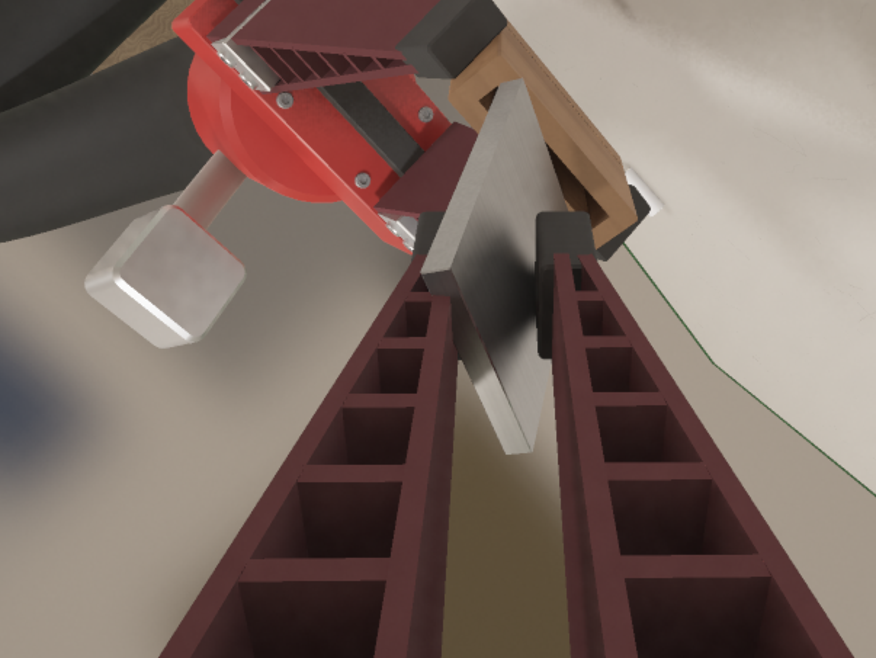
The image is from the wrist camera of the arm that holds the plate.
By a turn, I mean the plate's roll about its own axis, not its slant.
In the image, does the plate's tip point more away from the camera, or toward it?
away
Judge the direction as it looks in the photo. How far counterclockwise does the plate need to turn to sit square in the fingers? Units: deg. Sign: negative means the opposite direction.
-19
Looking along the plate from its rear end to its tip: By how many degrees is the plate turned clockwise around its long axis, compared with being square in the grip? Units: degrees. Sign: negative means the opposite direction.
-19
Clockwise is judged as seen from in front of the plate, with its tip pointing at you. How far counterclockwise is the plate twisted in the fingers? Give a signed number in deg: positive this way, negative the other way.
-19
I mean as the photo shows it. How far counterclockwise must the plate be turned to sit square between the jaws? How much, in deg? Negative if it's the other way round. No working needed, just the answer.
-19
